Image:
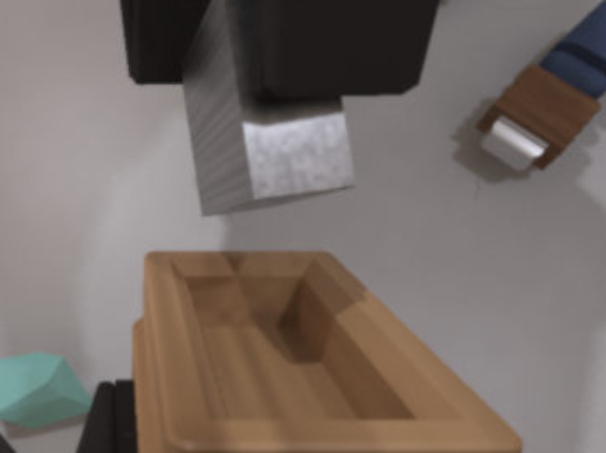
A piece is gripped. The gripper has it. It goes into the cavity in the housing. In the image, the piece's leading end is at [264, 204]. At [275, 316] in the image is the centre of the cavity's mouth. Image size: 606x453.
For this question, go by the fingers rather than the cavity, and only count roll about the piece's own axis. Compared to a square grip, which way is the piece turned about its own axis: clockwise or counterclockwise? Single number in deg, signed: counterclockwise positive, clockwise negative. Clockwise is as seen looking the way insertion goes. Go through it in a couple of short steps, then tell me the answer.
Across its leading end, its midline runs from [223, 210] to [305, 199]
Square in the fingers, that would run from [226, 209] to [300, 200]
So it's rolled about 14° clockwise
Final answer: -14
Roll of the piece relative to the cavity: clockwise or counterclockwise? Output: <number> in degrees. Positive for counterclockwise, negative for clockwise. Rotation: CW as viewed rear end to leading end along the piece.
3
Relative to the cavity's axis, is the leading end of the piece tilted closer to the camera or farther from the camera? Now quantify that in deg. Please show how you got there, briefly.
If it were straight, the piece would be seen about 77° from end-on
It's seen about 92° from end-on
Its rear end leans 92 - 77 = 15° farther from the camera, so its leading end points closer to the camera
Final answer: 15° closer
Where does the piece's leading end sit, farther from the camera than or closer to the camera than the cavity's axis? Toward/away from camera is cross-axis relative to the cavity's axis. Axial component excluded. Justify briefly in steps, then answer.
Leading end at [264, 204], cavity at [275, 316]
Gap along the axis ≈ 9.1 mm
Pushed straight in, it lands at [259, 280]
Its miss has a component of 34.1 px farther from the camera
Scale that way ≈ 3.28 px/mm
Offset = 34.1 / 3.28 = 10.4 mm
Final answer: farther
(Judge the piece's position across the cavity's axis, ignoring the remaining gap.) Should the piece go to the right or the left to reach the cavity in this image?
The right
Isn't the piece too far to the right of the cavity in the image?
No
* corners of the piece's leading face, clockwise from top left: [201, 217], [254, 200], [355, 186], [270, 207]
